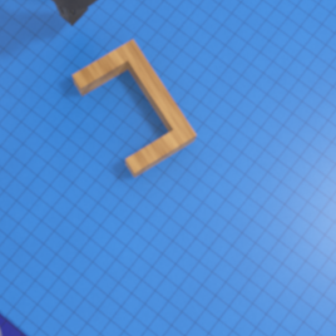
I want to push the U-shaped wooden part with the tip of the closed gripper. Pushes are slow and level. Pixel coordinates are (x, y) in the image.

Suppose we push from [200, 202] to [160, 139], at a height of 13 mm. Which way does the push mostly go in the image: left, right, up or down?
up

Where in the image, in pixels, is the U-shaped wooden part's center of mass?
[142, 103]

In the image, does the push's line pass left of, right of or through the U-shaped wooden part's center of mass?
Through it

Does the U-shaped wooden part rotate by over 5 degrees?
No.
